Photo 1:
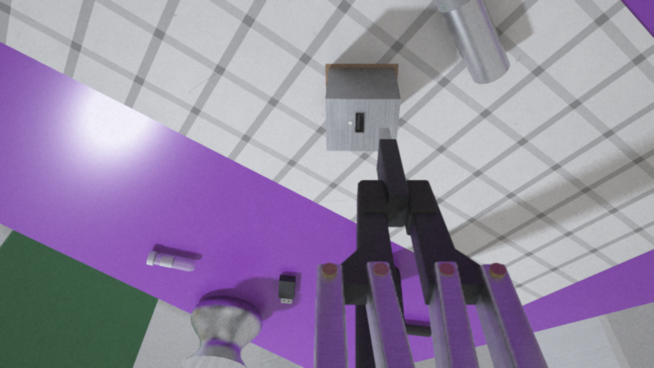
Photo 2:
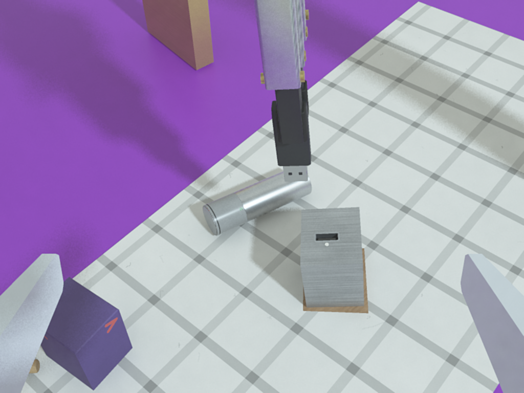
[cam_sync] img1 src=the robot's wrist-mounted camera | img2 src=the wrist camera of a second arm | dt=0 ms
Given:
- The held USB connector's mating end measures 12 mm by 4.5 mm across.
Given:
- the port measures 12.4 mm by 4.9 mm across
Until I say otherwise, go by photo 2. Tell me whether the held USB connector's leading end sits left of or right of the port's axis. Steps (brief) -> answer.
Tip at x=296, y=178, port at x=326, y=237
Gap along the axis ≈ 37.0 mm
Pushed straight in, it lands at x=302, y=224
Its miss has a component of 22.4 px left
Scale that way ≈ 1.81 px/mm
Offset = 22.4 / 1.81 = 12.4 mm
Final answer: Left

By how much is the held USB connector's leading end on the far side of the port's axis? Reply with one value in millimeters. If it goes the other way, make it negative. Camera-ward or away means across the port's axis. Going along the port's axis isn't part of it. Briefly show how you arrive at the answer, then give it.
Photo 2: tip at x=296, y=178, port at x=326, y=237
Photo 1: tip at x=383, y=138, port at x=360, y=122
Let g be the gap along the axis, d the offset away from photo 2's camera, and s the offset to the right in photo 2
s ≈ -12.4 mm
In photo 2 it looks 31.3 mm out along the axis: 0.63 g + 0.78 d + 0.02 s = 31.3
In photo 1 it looks 10.3 mm across the axis (right is positive): 1.0 d + 0.04 s = 10.3
Solving: g = 36.7 mm, d = 10.8 mm
Final answer: 10.8

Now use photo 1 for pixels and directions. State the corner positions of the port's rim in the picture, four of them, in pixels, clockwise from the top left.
x=355, y=112, x=364, y=112, x=364, y=132, x=355, y=132

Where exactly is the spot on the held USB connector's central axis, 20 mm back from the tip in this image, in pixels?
x=388, y=165

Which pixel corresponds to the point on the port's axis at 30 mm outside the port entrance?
x=360, y=154

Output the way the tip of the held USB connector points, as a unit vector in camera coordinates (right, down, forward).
[0.00, -0.64, 0.77]

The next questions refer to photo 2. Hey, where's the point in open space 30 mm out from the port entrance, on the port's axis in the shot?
x=323, y=200

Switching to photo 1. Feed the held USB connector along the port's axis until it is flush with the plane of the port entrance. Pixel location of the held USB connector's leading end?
x=379, y=100

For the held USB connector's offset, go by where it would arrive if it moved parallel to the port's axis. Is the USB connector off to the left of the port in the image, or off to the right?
It's off to the right.

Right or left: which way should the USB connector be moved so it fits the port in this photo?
left
